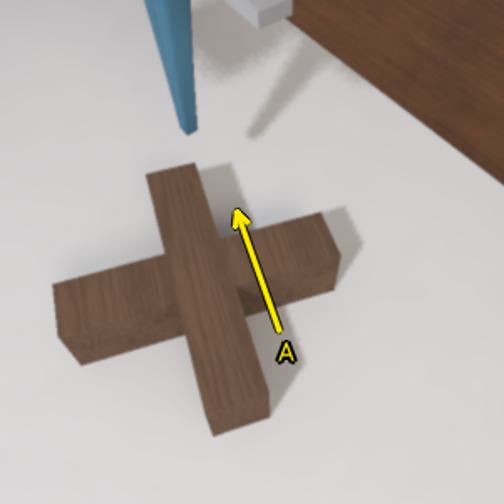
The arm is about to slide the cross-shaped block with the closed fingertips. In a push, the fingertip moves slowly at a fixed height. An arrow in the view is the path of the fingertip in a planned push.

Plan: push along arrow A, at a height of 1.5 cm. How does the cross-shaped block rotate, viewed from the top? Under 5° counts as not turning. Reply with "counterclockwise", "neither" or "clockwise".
counterclockwise
